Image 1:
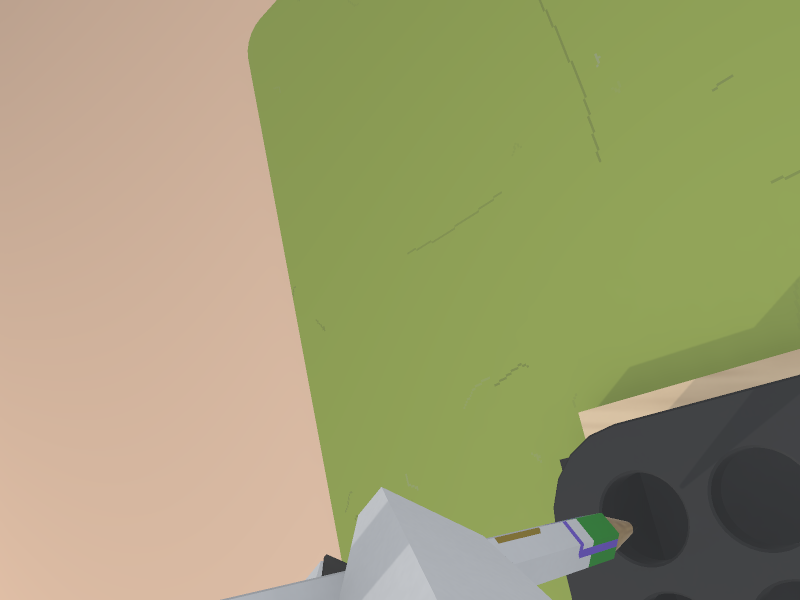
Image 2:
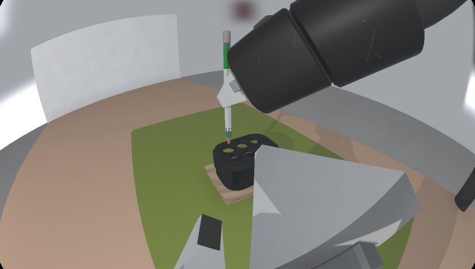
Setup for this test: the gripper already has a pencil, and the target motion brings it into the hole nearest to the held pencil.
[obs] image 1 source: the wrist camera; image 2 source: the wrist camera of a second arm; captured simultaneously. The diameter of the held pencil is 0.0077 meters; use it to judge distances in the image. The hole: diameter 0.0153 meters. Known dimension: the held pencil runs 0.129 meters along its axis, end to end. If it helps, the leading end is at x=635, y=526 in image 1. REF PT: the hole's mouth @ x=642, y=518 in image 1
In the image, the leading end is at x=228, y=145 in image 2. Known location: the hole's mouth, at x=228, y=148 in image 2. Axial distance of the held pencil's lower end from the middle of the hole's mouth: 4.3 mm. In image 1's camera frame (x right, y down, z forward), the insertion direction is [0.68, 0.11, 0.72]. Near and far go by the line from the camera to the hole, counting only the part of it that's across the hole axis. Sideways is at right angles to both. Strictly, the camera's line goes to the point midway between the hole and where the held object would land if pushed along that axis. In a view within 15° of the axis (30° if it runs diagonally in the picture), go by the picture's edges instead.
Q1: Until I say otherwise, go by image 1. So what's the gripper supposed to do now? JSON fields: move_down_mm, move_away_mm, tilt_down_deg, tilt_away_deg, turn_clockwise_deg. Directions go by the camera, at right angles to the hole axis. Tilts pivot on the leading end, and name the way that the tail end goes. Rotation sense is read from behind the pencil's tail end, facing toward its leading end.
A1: {"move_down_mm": -0.9, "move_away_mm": 0.4, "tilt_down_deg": 0, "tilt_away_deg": 0, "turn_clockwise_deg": 0}
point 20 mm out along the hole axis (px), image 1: x=586, y=533
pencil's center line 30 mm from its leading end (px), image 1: x=540, y=553
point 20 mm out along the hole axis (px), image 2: x=227, y=134
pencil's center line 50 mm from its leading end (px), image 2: x=227, y=106
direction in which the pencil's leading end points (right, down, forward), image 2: [0.00, 0.86, 0.50]
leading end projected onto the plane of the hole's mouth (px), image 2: x=228, y=148
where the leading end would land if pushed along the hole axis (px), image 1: x=646, y=522
